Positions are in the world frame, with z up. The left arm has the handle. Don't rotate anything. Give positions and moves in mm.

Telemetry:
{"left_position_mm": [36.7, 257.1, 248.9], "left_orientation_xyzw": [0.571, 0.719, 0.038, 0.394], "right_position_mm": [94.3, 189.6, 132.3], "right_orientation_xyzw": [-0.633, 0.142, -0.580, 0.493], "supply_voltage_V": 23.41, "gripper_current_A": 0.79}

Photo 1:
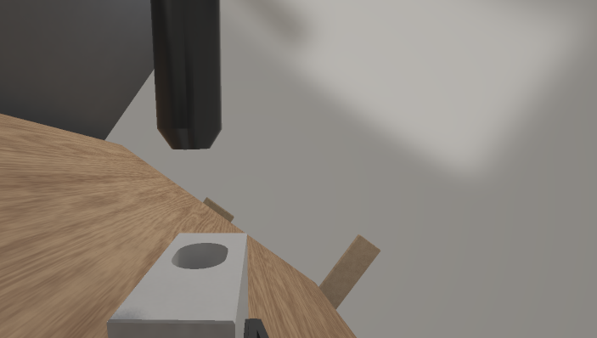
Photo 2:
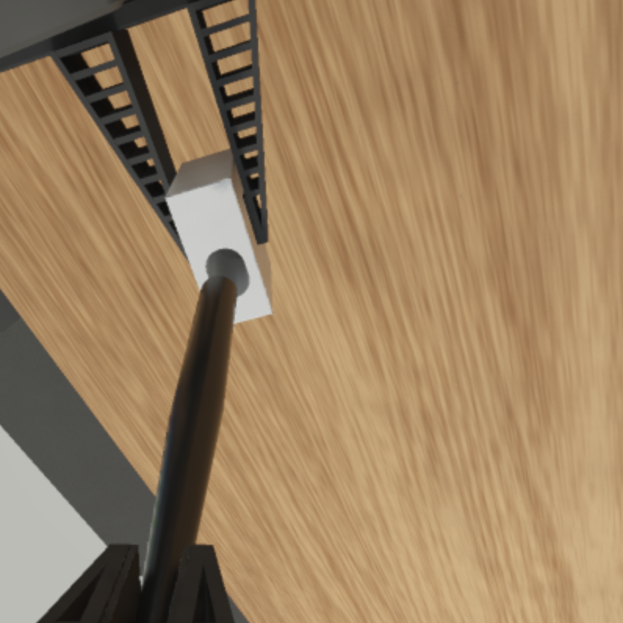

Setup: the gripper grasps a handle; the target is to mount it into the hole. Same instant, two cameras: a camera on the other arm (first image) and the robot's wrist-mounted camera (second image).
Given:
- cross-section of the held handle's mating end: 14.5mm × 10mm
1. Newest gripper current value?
0.79 A
